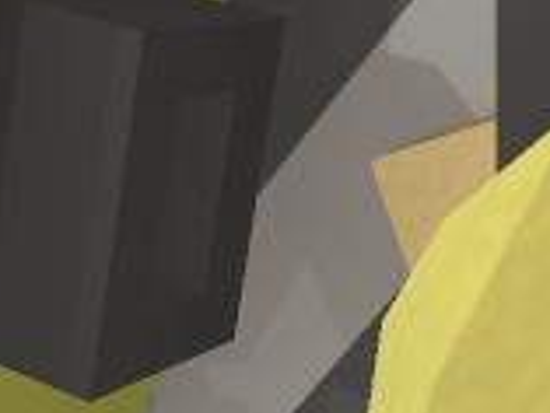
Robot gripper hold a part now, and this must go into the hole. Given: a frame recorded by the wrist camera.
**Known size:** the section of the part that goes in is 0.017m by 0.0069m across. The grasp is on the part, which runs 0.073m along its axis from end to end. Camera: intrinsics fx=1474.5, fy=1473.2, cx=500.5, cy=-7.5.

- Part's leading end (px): [423, 245]
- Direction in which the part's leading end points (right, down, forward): [-0.84, 0.31, 0.45]
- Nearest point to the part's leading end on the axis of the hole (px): [339, 248]
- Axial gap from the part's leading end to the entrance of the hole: 13.6 mm
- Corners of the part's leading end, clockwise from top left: [370, 165], [409, 146], [473, 322], [437, 350]
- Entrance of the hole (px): [192, 199]
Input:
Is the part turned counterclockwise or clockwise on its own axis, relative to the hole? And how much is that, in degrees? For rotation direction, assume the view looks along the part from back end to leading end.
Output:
Counterclockwise, 6°
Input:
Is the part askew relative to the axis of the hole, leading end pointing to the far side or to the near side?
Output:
Far side
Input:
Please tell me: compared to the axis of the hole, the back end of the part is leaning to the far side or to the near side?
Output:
Near side
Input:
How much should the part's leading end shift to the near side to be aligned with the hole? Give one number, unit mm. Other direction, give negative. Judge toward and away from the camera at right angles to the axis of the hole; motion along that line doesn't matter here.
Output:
14.4
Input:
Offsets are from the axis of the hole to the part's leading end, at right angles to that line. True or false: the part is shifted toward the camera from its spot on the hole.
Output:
False
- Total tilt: 30°
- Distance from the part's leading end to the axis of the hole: 14.5 mm
